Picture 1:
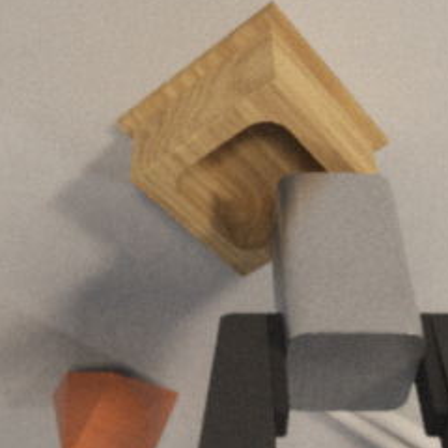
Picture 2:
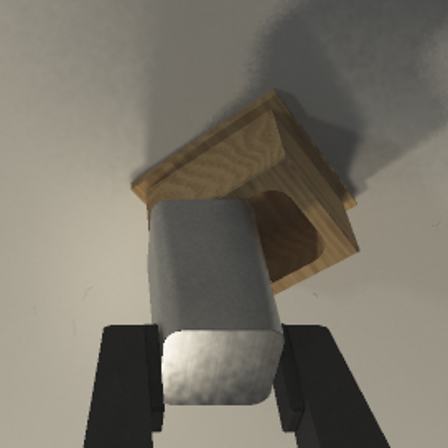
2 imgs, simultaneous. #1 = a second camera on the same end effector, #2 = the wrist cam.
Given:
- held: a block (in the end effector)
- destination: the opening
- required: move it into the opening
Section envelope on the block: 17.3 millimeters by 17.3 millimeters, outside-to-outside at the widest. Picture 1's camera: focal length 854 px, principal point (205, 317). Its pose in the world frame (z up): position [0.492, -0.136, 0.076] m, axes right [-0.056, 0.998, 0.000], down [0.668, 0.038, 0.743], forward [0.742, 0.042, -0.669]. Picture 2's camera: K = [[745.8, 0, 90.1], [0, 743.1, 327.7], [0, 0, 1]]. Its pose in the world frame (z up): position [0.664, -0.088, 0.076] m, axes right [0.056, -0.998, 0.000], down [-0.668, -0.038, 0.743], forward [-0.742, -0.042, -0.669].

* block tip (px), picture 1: (329, 216)
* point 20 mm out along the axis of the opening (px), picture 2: (274, 327)
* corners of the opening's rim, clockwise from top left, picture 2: (177, 241), (277, 181), (334, 251), (237, 301)
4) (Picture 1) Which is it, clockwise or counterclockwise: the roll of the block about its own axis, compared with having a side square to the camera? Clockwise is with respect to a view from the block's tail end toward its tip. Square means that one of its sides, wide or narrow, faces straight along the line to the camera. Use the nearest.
clockwise
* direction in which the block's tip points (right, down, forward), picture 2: [0.00, -0.72, 0.69]
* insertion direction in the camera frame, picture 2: [0.00, -0.74, 0.67]
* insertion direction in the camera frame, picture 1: [0.00, -0.74, 0.67]
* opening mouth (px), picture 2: (256, 246)
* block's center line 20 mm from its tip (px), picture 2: (211, 320)
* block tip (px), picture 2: (198, 239)
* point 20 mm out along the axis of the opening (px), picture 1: (263, 284)
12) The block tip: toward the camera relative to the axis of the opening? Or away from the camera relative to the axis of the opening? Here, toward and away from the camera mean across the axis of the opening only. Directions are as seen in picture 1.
away
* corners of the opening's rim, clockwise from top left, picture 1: (162, 184), (270, 110), (351, 196), (246, 258)
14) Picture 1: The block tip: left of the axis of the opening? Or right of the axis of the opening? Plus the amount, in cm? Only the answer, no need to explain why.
1.04 cm right
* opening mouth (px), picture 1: (257, 190)
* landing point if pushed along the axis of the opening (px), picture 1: (327, 207)
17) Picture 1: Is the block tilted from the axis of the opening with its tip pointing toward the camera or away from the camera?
toward
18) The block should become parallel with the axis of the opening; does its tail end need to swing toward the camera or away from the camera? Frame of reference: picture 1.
toward
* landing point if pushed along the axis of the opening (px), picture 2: (197, 231)
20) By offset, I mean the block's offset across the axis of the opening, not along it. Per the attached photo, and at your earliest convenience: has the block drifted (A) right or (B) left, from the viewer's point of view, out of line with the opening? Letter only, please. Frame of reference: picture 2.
B
